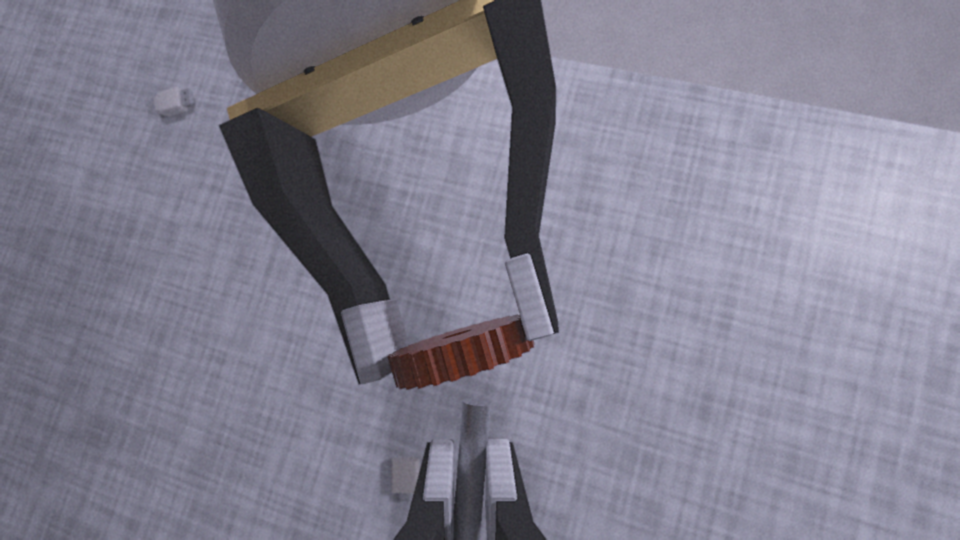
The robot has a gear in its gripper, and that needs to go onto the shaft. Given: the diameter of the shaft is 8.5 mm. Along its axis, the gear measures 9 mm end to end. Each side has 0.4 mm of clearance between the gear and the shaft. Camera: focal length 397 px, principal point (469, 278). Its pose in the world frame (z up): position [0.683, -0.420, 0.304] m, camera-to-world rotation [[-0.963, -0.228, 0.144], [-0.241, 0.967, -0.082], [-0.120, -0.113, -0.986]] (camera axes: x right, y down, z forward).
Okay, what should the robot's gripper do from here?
Tilt the gear's rear end 21° right, pivoting on its leading end. Move the gear 4.2 mm right and 2.1 mm away from the camera. Then guide it straight on.

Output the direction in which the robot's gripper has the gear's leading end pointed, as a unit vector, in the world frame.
[-0.50, 0.86, -0.10]

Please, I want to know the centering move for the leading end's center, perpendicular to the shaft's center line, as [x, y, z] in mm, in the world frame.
[-3.8, -0.7, -2.5]

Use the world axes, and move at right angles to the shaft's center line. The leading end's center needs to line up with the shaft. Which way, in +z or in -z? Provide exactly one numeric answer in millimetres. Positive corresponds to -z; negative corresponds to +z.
2.5

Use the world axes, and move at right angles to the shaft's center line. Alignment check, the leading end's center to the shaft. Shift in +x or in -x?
-x

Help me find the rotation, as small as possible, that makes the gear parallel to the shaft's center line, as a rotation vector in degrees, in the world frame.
[3, 0, -21]
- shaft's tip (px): (476, 402)
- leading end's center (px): (465, 363)
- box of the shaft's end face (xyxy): [462, 398, 490, 405]
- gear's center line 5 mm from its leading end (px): (461, 347)
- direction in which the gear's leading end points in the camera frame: [0.28, 0.96, -0.04]
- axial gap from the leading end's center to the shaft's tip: 11.4 mm
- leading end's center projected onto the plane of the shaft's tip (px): (462, 402)
